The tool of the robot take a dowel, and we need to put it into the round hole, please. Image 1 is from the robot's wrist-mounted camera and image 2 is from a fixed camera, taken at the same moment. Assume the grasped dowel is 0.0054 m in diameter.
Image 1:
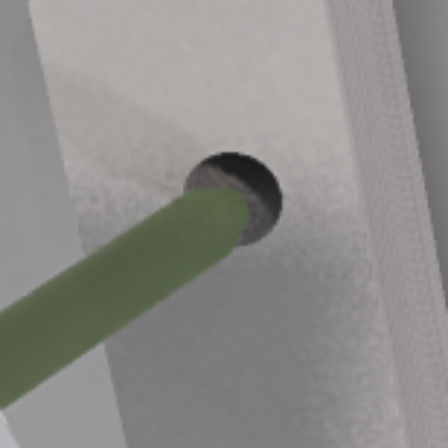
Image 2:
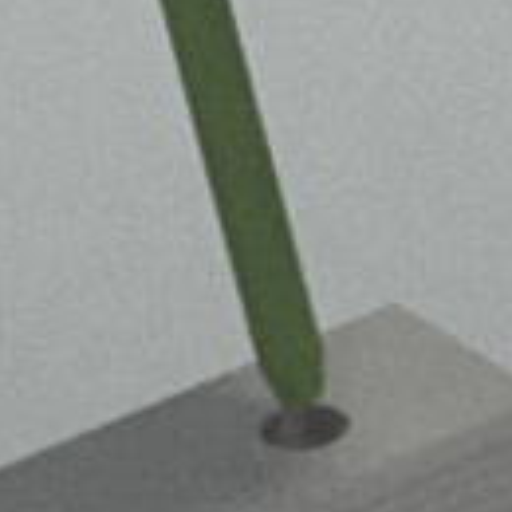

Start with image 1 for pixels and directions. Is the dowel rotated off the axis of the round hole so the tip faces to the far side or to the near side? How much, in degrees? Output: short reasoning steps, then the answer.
Tip at (227, 210)
20 mm back along its center line: (77, 309)
If it were straight, that would be at (176, 315)
The difference has a component of 44.4 px to the far side
At about 13.77 px/mm, that's 44.4 / 13.77 = 3.2 mm
Its rear end leans asin(3.2 / 20) = 9° that way, so its tip points to the near side
Answer: near side, 9°
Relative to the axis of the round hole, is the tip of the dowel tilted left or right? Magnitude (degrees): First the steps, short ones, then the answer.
Tip at (227, 210)
20 mm back along its center line: (77, 309)
If it were straight, that would be at (176, 315)
The difference has a component of 92.5 px left
At about 15.19 px/mm, that's 92.5 / 15.19 = 6.1 mm
Its rear end leans asin(6.1 / 20) = 18° that way, so its tip points right
Answer: right, 18°
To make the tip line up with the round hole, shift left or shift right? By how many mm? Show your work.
Tip at (227, 210), round hole at (232, 199)
Gap along the axis ≈ 2.5 mm
Pushed straight in, it lands at (233, 198)
Its miss has a component of 0.4 px right
Scale that way ≈ 13.85 px/mm
Offset = 0.4 / 13.85 = 0.0 mm
Answer: 0.0 mm
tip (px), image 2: (302, 400)
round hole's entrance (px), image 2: (304, 427)
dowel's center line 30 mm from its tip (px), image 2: (204, 35)
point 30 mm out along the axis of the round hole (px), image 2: (261, 88)
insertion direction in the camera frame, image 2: [0.13, 0.89, 0.43]
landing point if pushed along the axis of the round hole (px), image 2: (305, 427)
